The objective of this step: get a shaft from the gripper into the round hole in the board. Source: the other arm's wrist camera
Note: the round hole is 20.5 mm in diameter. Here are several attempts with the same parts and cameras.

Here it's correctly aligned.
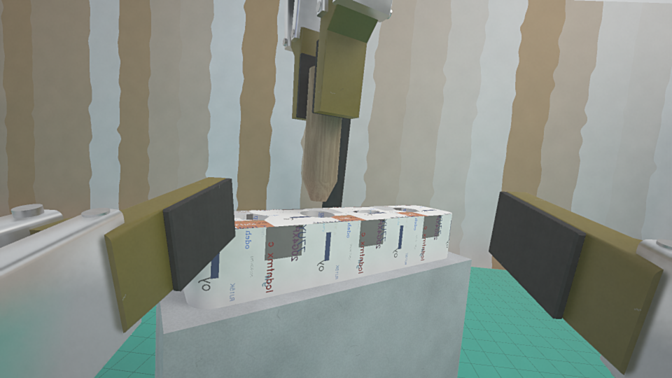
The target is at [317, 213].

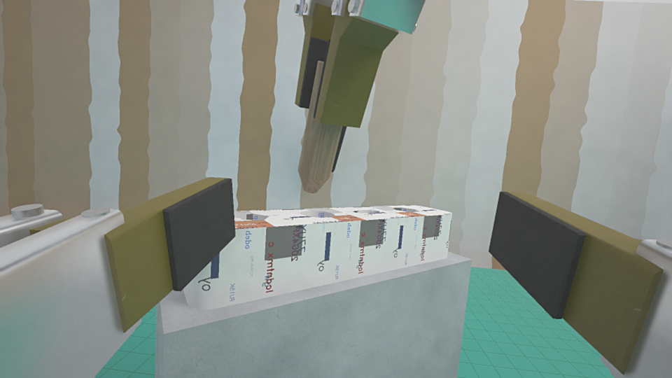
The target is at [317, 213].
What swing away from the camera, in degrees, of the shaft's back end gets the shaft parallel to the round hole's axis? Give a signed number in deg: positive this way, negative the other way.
20
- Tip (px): [310, 189]
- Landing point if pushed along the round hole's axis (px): [309, 209]

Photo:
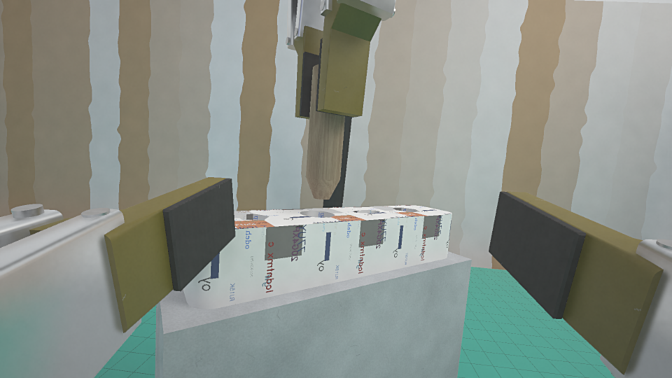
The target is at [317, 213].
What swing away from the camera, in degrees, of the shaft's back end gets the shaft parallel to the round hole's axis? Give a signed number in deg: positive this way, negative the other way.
0
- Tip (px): [321, 198]
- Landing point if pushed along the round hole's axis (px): [320, 213]

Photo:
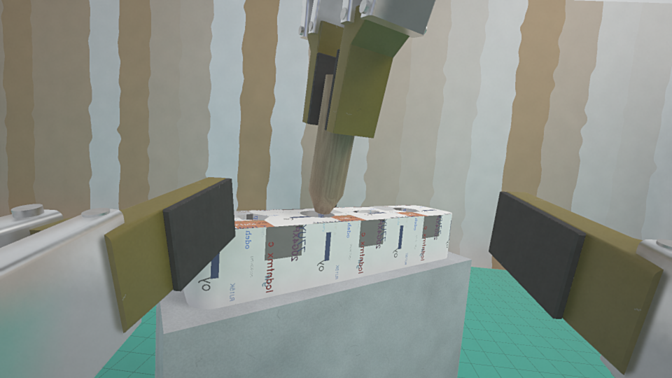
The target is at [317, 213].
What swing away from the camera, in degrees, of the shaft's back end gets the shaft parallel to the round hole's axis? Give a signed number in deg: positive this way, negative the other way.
11
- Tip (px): [322, 211]
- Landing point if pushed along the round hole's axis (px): [322, 214]
